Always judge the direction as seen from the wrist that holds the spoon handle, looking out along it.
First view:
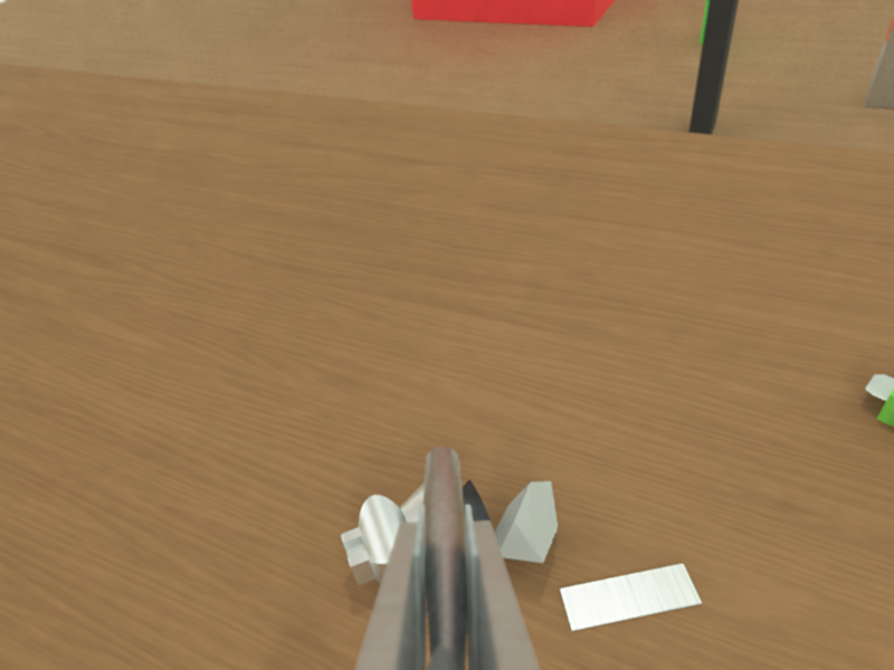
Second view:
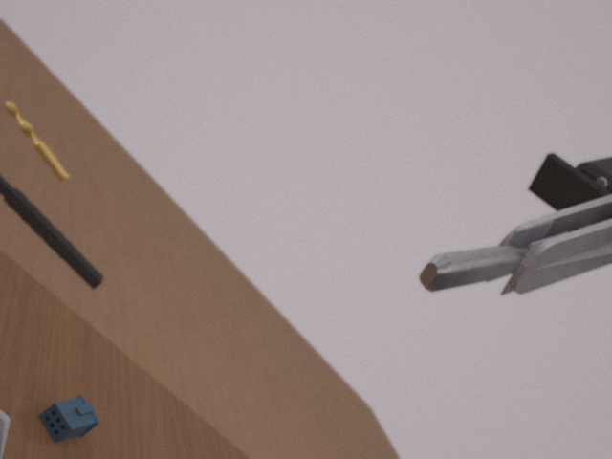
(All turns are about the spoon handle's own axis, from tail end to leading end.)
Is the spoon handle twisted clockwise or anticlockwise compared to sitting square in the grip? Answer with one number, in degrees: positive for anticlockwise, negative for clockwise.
5

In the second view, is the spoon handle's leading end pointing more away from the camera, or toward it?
toward
